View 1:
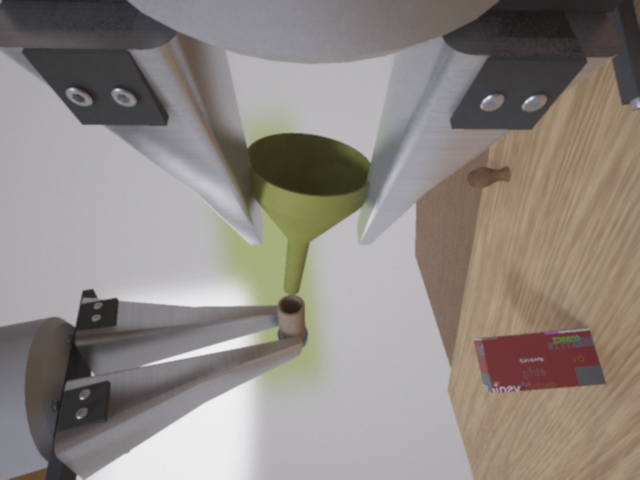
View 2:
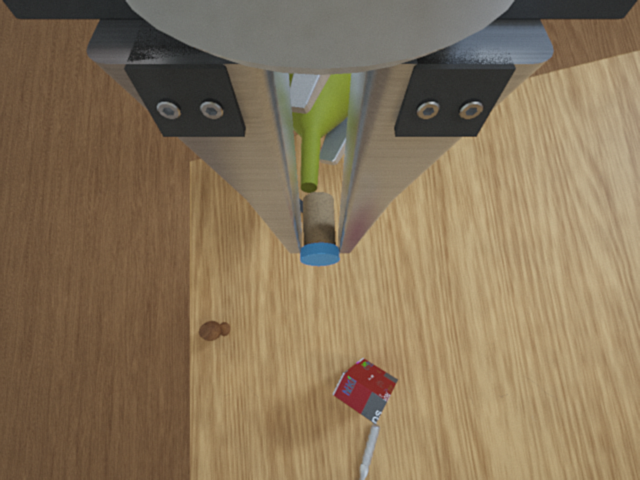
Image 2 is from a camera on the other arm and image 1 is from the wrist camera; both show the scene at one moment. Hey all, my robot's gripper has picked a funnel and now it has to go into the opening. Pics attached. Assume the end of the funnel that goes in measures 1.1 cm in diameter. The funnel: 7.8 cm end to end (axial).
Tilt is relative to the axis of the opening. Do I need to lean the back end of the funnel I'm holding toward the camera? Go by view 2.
Yes.

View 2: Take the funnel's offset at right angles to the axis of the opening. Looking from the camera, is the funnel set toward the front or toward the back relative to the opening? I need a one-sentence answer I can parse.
It is set toward the back.

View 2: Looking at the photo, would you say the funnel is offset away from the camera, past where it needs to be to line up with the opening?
Yes

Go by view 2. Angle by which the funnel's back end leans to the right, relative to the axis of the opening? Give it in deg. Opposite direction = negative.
2.6

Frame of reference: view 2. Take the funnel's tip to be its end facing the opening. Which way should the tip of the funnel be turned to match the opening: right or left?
Right
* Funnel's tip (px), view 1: x=291, y=288
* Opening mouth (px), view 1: x=291, y=305
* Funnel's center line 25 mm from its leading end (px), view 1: x=296, y=255
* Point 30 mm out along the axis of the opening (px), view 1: x=288, y=266
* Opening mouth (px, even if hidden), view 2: x=318, y=199
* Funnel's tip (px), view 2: x=308, y=187
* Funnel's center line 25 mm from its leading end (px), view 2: x=310, y=151
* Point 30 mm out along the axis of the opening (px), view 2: x=317, y=148
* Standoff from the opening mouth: 7.7 mm
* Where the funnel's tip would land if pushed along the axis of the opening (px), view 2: x=309, y=201
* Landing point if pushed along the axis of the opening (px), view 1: x=292, y=297

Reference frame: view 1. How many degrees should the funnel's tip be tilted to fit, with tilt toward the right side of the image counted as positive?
7.7°
